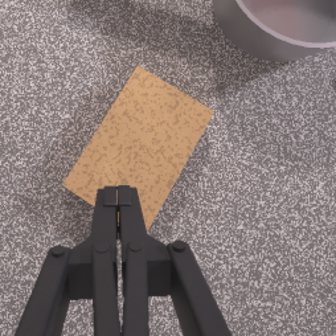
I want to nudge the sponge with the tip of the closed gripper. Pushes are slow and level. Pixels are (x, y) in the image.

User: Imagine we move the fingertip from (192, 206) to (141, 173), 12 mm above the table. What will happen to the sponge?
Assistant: It slides, and turns clockwise by about 20° (seen from above).
